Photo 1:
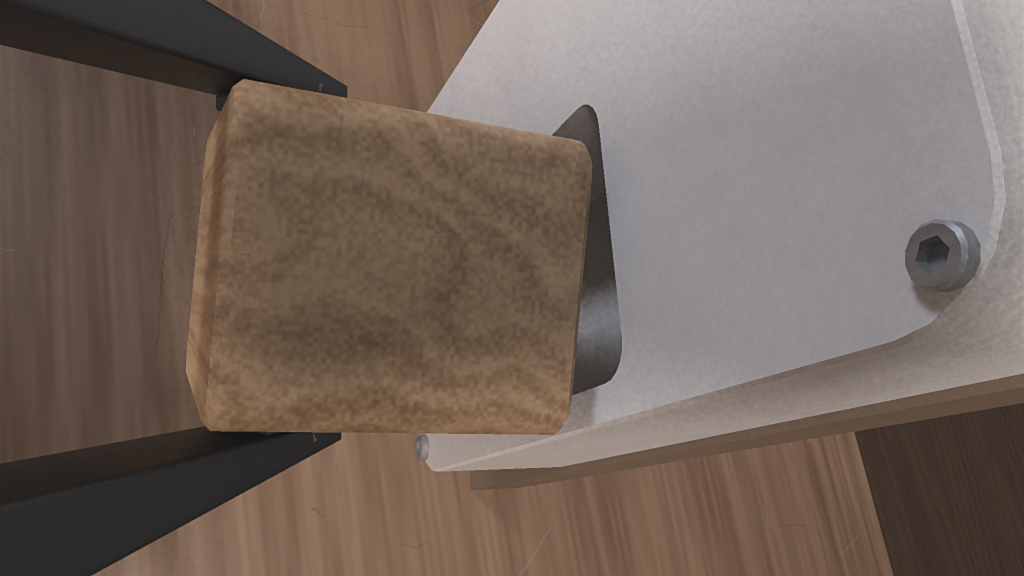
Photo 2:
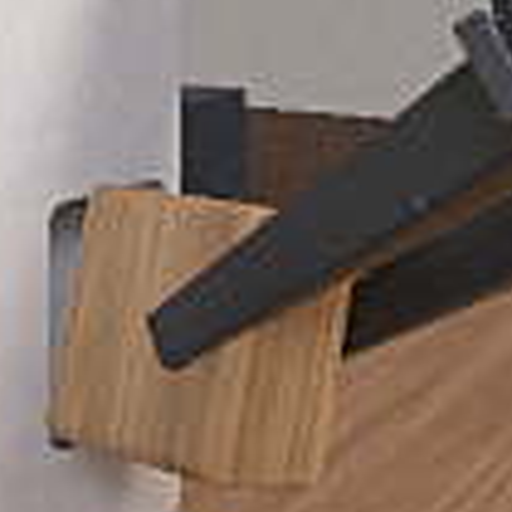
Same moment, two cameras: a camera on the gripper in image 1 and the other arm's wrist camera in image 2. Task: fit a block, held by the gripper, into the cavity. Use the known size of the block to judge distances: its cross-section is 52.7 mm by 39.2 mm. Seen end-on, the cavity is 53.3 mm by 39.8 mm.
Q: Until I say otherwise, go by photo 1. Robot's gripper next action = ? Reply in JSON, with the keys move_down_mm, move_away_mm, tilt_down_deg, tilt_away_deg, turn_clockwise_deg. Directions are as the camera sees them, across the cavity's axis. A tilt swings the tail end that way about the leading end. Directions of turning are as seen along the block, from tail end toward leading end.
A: {"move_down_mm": 0.0, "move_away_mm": 0.0, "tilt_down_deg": 2, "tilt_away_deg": 0, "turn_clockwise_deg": -18}

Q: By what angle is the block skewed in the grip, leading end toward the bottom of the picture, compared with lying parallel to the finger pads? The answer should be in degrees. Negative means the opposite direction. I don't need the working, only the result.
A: 4

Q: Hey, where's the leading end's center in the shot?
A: (503, 283)

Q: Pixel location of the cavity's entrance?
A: (525, 284)

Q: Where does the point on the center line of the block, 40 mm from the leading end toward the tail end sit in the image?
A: (237, 258)

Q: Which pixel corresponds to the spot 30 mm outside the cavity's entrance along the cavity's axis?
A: (336, 272)

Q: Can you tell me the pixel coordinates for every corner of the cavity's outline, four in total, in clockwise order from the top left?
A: (595, 90), (626, 376), (472, 431), (461, 226)

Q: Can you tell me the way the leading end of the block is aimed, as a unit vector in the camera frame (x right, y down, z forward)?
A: [0.91, 0.08, 0.41]

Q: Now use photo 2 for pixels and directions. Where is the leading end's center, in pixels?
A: (124, 313)

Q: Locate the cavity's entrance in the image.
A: (110, 310)

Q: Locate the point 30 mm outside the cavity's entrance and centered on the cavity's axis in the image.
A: (220, 337)

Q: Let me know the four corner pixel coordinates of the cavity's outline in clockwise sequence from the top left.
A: (47, 205), (167, 176), (167, 404), (48, 457)

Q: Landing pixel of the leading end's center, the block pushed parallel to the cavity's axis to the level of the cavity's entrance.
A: (110, 310)

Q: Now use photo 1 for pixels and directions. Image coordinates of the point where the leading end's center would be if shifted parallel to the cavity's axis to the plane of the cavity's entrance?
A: (525, 284)

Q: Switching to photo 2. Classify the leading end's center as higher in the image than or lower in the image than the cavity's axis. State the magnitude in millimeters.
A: 0.0 mm
